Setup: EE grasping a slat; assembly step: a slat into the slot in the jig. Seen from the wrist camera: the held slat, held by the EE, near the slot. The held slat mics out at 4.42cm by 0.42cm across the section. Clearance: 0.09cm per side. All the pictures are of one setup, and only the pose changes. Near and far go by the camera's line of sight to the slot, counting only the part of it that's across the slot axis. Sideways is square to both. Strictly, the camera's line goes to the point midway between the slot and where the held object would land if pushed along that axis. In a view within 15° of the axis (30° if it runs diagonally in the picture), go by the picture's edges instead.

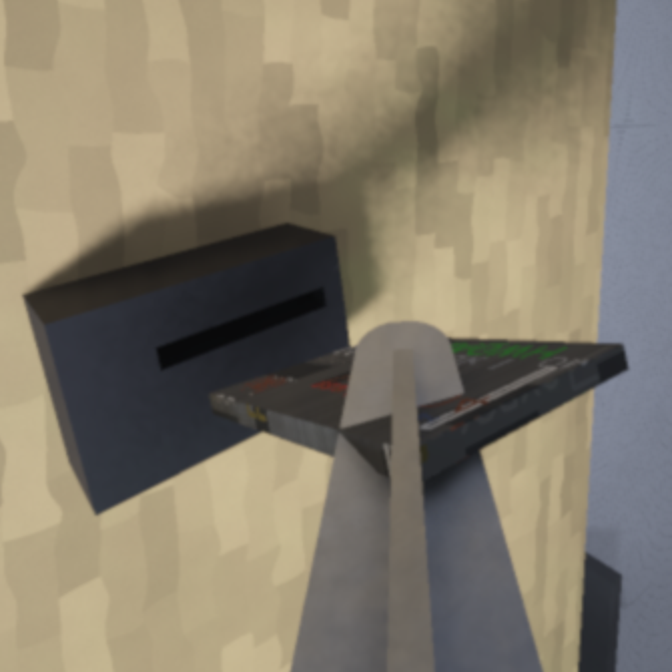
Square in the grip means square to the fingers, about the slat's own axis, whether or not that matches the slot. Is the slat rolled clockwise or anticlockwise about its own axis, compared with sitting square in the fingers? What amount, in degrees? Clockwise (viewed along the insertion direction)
12° clockwise
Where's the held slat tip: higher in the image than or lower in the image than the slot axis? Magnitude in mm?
1.8 mm lower
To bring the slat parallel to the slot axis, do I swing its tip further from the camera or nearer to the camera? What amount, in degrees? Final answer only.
11° nearer
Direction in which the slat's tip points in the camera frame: [-0.61, 0.14, 0.78]

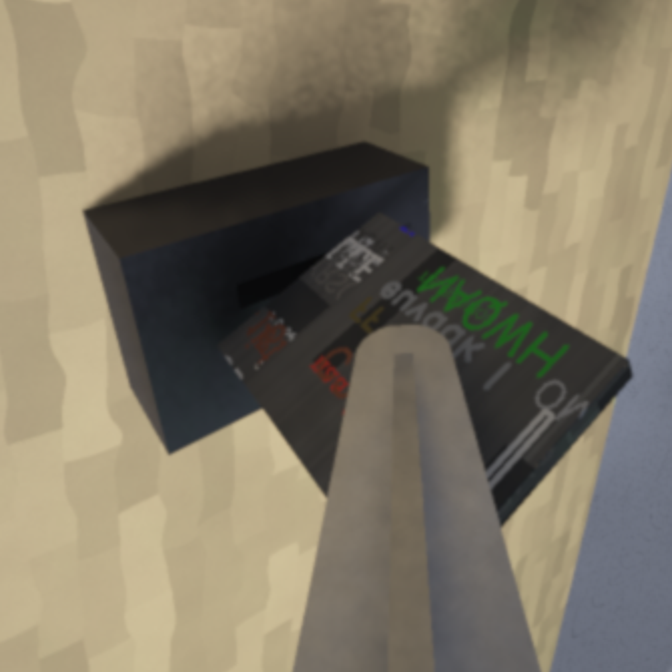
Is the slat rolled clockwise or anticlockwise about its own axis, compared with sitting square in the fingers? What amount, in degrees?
23° anticlockwise
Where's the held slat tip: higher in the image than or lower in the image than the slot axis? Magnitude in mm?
6.8 mm lower
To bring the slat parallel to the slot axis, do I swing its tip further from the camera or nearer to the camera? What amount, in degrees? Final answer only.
2° nearer
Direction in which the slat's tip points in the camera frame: [-0.60, -0.32, 0.73]

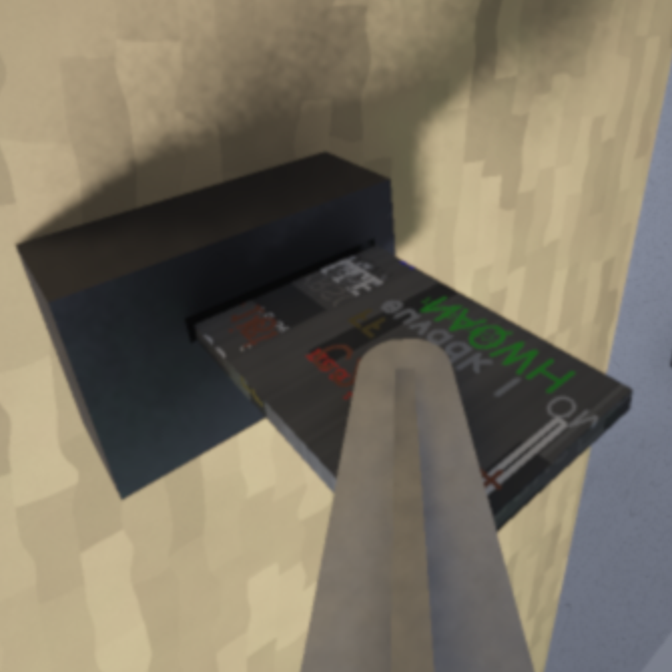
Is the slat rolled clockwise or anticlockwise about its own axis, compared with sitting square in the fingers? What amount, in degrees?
0°
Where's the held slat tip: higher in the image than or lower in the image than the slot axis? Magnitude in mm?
0.0 mm
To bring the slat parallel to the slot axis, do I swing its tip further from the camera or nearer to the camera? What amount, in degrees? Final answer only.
0°
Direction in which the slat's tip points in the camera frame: [-0.66, -0.30, 0.68]

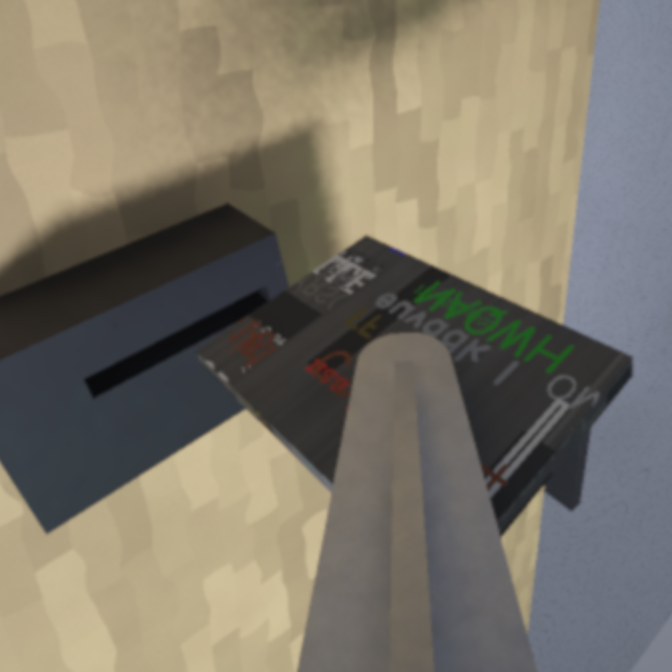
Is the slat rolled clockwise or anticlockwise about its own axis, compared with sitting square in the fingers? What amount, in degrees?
11° anticlockwise
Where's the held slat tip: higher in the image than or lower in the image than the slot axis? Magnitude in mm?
22.1 mm higher
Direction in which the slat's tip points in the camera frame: [-0.69, -0.26, 0.68]

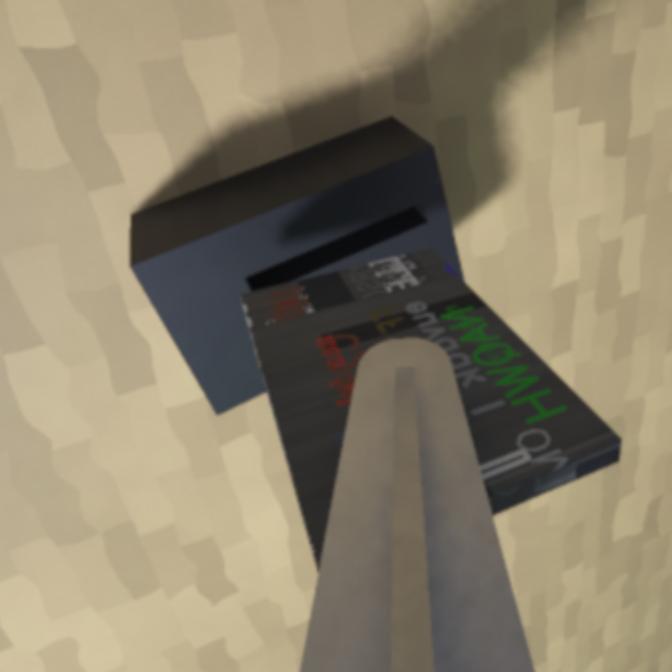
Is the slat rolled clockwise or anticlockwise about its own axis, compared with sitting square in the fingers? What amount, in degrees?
0°
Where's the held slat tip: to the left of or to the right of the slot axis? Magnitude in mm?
3.4 mm left
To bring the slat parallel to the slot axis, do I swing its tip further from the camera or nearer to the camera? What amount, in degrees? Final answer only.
2° nearer
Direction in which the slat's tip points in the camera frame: [-0.40, -0.36, 0.85]
